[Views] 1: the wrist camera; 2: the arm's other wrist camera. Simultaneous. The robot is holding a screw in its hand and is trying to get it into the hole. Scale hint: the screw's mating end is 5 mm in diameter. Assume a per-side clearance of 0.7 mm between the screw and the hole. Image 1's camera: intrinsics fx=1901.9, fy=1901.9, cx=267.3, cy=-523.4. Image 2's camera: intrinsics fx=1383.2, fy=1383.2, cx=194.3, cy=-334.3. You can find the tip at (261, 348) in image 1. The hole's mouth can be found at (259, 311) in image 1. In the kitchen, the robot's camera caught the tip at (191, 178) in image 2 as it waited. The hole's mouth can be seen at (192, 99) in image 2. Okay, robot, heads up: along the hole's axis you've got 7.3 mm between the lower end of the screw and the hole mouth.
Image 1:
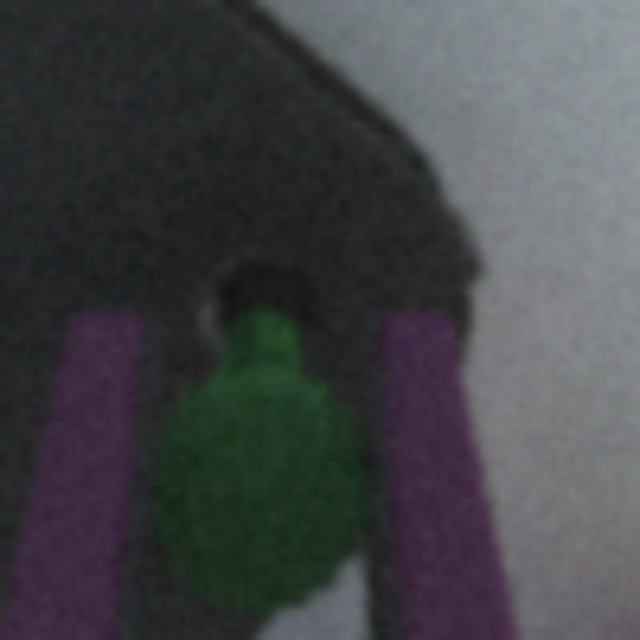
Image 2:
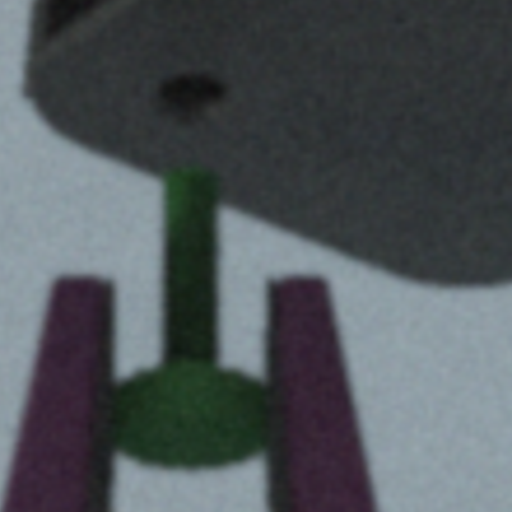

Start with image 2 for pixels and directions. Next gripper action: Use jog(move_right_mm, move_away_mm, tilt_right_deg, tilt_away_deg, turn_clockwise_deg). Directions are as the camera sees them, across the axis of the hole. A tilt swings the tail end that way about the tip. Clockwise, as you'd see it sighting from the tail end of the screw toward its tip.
jog(0.1, -0.3, 0, 0, 0)
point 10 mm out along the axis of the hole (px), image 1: (259, 370)
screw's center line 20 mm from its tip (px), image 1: (260, 493)
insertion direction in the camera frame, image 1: [0.00, 0.06, 1.00]
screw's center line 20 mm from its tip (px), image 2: (190, 429)
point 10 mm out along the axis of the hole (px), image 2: (192, 206)
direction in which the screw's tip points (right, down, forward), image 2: [0.00, -0.67, 0.74]
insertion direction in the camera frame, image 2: [0.00, -0.67, 0.74]
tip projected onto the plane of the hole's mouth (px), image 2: (191, 101)
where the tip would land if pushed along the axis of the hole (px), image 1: (261, 306)
